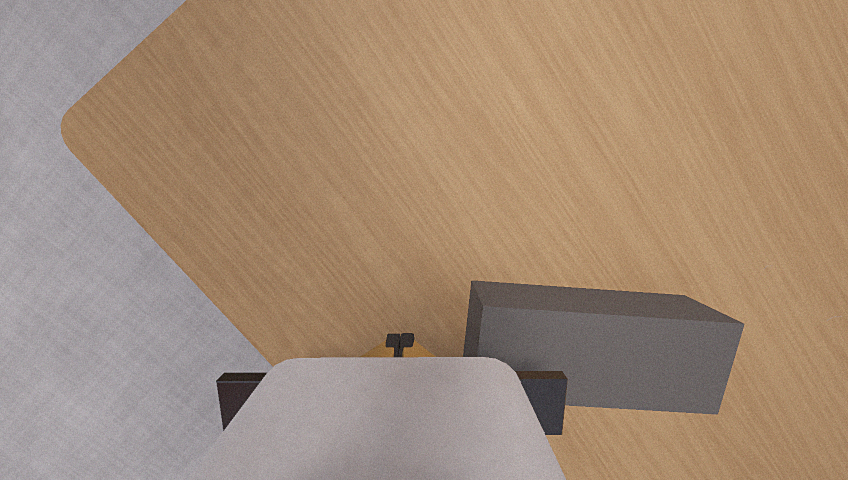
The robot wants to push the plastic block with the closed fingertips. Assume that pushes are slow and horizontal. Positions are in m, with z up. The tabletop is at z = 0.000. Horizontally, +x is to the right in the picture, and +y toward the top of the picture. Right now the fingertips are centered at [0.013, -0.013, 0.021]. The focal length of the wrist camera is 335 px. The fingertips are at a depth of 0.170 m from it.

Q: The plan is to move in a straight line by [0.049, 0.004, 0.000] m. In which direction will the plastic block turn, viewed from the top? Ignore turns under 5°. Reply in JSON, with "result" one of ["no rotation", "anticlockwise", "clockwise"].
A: {"result": "no rotation"}

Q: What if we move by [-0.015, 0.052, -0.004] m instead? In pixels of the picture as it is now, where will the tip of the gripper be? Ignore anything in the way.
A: [369, 241]

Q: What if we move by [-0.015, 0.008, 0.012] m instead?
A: [367, 340]

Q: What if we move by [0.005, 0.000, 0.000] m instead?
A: [409, 342]

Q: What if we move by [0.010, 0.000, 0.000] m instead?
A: [420, 342]
